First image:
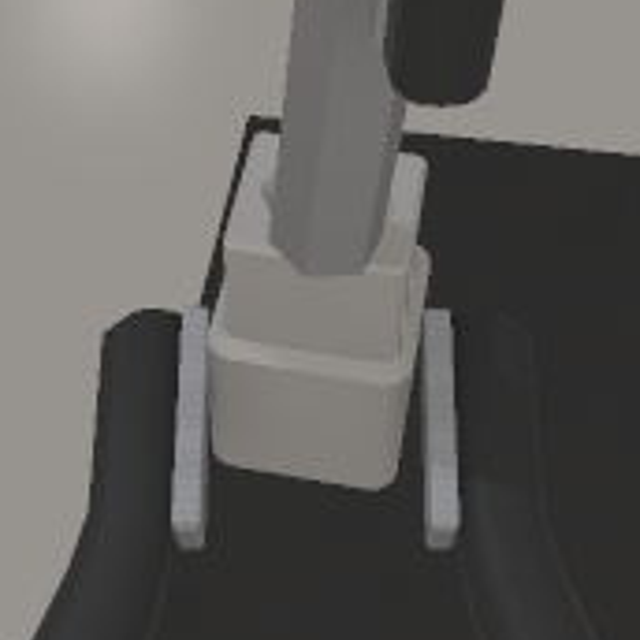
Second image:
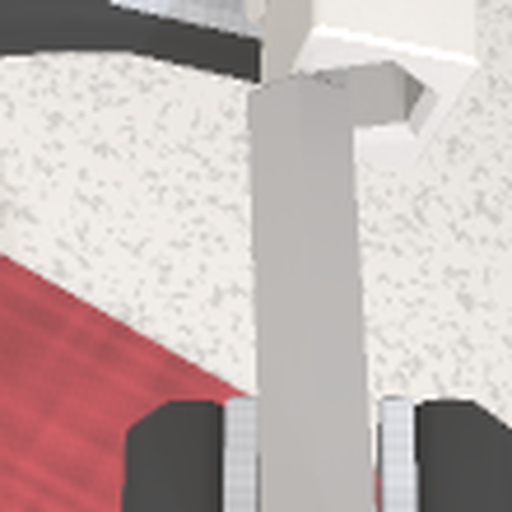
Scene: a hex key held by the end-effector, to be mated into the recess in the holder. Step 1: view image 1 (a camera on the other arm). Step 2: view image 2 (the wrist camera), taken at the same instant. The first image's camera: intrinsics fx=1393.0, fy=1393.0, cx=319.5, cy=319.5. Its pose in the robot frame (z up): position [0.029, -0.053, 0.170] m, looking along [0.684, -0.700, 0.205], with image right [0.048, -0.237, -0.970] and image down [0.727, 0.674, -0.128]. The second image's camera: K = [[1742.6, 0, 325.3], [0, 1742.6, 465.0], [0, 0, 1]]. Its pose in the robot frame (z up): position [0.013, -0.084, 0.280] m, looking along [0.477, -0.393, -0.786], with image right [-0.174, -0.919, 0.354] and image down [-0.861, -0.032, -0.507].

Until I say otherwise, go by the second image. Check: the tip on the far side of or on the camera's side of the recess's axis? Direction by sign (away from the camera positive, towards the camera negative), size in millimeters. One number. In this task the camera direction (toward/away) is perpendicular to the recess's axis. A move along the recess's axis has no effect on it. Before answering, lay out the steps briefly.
The second image: tip at [298, 102], recess at [367, 105]
The first image: tip at [324, 244], recess at [328, 197]
Let g be the gap along the axis, d the offset away from the second image's camera, and s the offset to the right in the second image
s ≈ -5.1 mm
In the second image it looks -0.4 mm out along the axis: 0.8 g + 0.6 d + 0.01 s = -0.4
In the first image it looks -0.1 mm across the axis (right is positive): 0.98 d - 0.19 s = -0.1
Solving: g = 0.4 mm, d = -1.1 mm
Answer: -1.1
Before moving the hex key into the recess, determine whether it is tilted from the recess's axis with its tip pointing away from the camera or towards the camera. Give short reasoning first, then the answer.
Tip at [298, 102]
30 mm back along its center line: [316, 482]
If it were straight, that would be at [297, 470]
The difference has a component of 13.3 px away from the camera
At about 6.29 px/mm, that's 13.3 / 6.29 = 2.1 mm
Its rear end leans asin(2.1 / 30) = 4° that way, so its tip points towards the camera
Answer: towards
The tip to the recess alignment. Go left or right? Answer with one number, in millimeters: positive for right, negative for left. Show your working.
Tip at [298, 102], recess at [367, 105]
Gap along the axis ≈ 0.4 mm
Pushed straight in, it lands at [298, 97]
Its miss has a component of 68.6 px left
Scale that way ≈ 13.48 px/mm
Offset = 68.6 / 13.48 = 5.1 mm
Answer: 5.1
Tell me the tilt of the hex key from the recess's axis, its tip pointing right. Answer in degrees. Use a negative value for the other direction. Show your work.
Tip at [298, 102]
30 mm back along its center line: [316, 482]
If it were straight, that would be at [297, 470]
The difference has a component of 18.8 px right
At about 14.92 px/mm, that's 18.8 / 14.92 = 1.3 mm
Its rear end leans asin(1.3 / 30) = 2° that way, so its tip points left
Answer: -2
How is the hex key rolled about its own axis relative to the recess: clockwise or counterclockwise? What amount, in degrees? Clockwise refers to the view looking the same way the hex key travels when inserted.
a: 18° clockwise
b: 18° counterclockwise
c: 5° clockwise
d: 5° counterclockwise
b
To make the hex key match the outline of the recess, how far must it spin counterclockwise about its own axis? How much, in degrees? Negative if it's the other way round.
-18
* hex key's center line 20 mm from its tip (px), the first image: [356, 33]
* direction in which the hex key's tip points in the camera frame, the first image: [-0.10, 0.65, 0.76]
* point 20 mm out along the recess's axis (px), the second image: [371, 340]
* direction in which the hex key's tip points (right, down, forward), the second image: [-0.05, -0.93, 0.36]
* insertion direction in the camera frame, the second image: [0.00, -0.90, 0.43]
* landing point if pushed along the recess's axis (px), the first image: [324, 247]
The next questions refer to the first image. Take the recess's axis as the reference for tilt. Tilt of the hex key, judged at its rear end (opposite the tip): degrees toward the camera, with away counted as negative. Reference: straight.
-3°
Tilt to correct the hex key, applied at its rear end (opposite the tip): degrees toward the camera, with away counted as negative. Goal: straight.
3°
